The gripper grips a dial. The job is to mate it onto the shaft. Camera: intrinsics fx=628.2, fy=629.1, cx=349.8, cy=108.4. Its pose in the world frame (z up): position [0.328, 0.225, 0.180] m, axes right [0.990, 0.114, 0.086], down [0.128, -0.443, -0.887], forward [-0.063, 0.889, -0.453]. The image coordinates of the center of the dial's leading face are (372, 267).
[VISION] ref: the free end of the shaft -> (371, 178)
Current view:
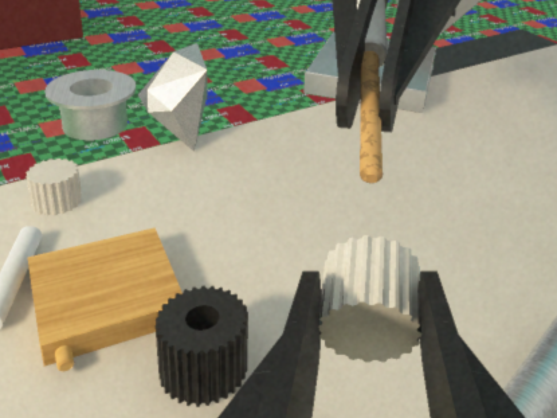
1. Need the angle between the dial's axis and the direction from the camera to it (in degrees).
52
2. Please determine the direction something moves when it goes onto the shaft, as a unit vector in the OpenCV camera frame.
[0.02, -0.61, 0.79]
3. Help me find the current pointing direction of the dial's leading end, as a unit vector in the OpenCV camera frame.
[0.07, -0.61, 0.79]
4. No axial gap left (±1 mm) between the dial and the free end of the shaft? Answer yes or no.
No
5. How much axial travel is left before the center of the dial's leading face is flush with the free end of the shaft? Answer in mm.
18.8 mm
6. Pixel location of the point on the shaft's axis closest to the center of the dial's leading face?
(372, 240)
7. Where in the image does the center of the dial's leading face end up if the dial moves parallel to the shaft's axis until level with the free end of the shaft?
(371, 205)
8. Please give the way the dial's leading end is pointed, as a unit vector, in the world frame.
[-0.06, 0.98, 0.19]
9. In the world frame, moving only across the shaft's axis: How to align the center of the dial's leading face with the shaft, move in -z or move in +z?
+z
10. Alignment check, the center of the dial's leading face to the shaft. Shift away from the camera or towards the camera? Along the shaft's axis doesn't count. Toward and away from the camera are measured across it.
Towards
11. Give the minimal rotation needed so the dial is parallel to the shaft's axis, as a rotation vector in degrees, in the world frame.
[0, -1, 3]
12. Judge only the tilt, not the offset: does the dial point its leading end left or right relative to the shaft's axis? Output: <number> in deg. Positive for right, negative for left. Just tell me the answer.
3
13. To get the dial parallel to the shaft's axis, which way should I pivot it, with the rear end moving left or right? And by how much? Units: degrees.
3° right
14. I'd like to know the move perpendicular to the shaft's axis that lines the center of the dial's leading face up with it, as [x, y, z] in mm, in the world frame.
[-0.8, -1.7, 8.8]
